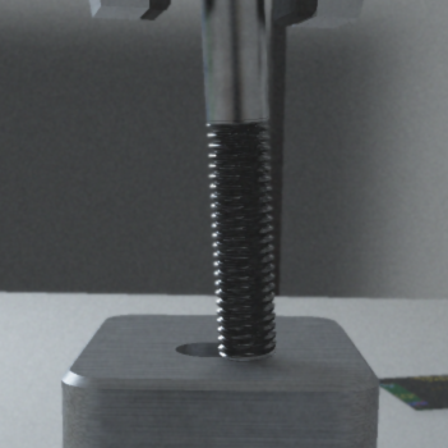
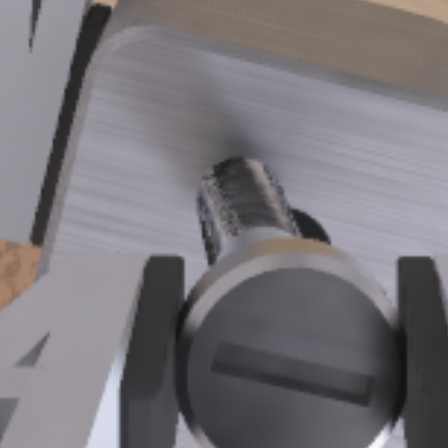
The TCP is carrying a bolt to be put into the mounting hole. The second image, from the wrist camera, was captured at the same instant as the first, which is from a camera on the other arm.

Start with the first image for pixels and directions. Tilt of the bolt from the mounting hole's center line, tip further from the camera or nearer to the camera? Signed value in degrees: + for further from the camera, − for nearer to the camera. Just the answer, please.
6
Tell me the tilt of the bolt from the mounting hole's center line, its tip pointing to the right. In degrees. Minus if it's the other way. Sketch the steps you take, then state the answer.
Tip at (247, 352)
30 mm back along its center line: (234, 39)
If it were straight, that would be at (253, 41)
The difference has a component of 19.5 px to the left
At about 10.79 px/mm, that's 19.5 / 10.79 = 1.8 mm
Its back end leans asin(1.8 / 30) = 3° that way, so its tip points to the right
Answer: 3
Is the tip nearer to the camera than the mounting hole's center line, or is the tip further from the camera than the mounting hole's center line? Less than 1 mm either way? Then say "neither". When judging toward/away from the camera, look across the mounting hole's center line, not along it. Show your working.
The first image: tip at (247, 352), mounting hole at (210, 349)
The second image: tip at (239, 198), mounting hole at (279, 259)
Let g be the gap along the axis, d the offset away from the first image's camera, and s the offset to the right in the first image
s ≈ 3.8 mm
In the first image it looks -0.3 mm out along the axis: 0.98 g + 0.21 d = -0.3
In the second image it looks -4.0 mm out along the axis: 0.31 g + 0.92 d - 0.23 s = -4.0
Solving: g = 0.5 mm, d = -3.6 mm
Answer: nearer
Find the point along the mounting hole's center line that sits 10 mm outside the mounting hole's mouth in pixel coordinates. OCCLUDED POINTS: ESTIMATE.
(211, 254)
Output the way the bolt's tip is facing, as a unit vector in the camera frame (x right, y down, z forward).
[0.06, 0.96, 0.29]
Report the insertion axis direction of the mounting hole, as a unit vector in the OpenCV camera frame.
[-0.01, 0.98, 0.19]
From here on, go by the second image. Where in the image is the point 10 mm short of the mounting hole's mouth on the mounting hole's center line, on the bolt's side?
(278, 308)
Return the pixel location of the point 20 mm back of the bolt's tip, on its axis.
(260, 265)
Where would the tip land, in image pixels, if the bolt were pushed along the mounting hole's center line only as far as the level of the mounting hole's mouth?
(239, 196)
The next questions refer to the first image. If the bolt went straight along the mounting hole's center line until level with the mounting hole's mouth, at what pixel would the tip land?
(247, 357)
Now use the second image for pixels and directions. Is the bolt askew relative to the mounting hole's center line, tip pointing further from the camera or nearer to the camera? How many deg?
further, 5 degrees
